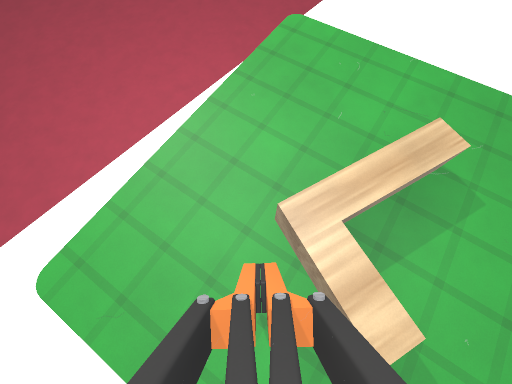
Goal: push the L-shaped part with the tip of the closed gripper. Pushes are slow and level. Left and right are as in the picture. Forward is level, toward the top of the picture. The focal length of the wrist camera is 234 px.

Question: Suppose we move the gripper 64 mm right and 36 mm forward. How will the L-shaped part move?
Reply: It slides along with almost no turn.
